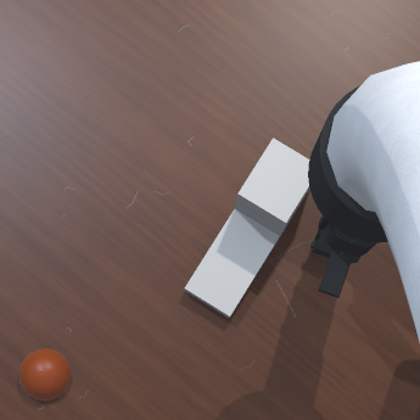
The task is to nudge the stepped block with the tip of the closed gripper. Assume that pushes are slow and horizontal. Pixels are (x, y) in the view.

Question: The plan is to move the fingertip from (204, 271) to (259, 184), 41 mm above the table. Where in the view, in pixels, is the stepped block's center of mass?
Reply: (265, 208)

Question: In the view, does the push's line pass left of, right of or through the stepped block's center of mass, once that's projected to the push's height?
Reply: Left of it

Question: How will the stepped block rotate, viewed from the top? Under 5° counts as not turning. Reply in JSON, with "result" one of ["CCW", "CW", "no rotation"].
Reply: {"result": "CW"}
